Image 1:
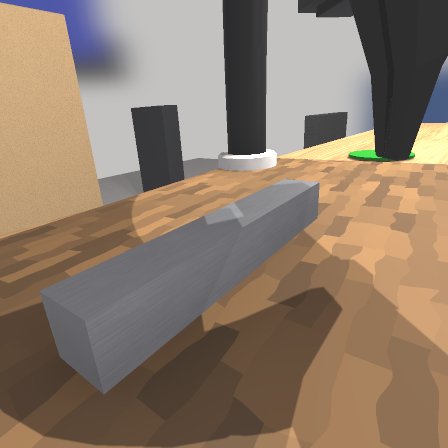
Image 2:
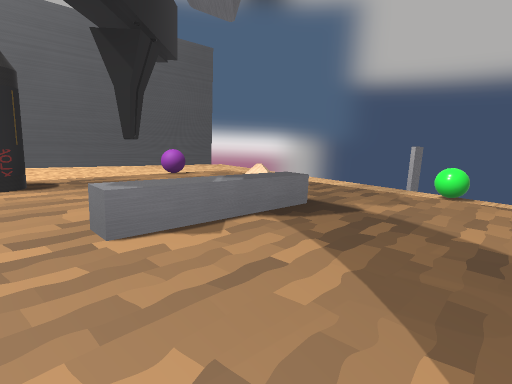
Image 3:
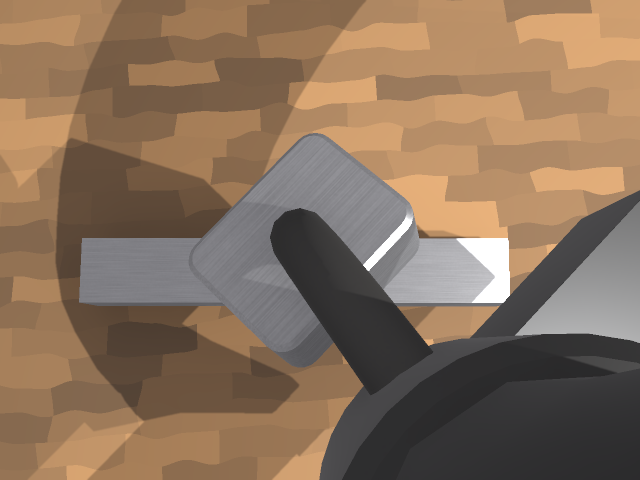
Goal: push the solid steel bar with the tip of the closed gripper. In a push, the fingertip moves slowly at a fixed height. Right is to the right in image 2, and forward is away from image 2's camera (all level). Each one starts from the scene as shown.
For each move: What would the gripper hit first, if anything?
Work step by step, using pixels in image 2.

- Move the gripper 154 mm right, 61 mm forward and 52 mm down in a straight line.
Path of the gripper's tip: (131, 139) to (303, 196)
Height above the table: 55 mm to 3 mm
After 114 mm, a finger hits the solid steel bar at (257, 173).
Answer: The solid steel bar

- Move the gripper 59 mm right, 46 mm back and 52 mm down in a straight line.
Path of the gripper's tip: (131, 139) to (190, 217)
Height above the table: 55 mm to 3 mm
After 54 mm, a finger hits the solid steel bar at (164, 179).
Answer: The solid steel bar
